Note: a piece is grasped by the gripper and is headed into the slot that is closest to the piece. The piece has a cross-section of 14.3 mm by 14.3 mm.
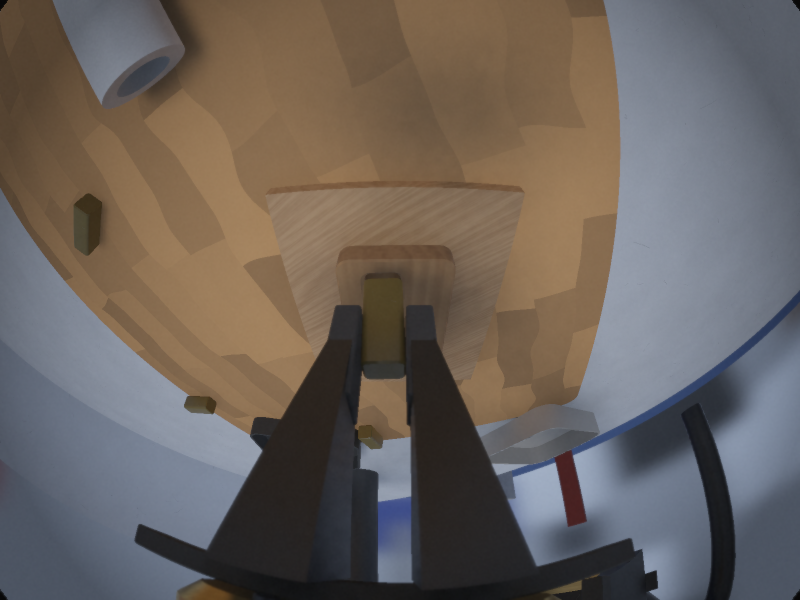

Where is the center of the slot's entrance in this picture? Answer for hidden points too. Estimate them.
[382, 289]
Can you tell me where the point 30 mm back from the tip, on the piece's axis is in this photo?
[384, 360]
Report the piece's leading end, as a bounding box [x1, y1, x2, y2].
[365, 277, 400, 299]
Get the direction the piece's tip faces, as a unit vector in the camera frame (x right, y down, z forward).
[-0.04, -0.81, 0.59]
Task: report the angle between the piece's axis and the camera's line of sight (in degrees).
51.7°
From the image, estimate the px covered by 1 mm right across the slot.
2.3
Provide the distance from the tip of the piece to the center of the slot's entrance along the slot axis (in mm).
9.7 mm
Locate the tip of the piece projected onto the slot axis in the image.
[382, 305]
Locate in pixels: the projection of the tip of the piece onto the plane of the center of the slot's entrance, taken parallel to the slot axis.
[384, 273]
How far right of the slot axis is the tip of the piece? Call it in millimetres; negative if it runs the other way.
0.2
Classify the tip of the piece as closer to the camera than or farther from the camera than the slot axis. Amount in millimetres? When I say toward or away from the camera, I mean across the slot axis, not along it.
closer, 9.1 mm
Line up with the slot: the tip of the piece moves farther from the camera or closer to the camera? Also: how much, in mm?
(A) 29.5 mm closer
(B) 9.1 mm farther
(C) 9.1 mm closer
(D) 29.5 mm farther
B
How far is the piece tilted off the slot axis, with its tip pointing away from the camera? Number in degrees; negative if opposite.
-9.1
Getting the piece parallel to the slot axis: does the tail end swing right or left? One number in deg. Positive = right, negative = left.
-2.0
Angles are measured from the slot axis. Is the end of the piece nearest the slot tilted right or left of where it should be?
left
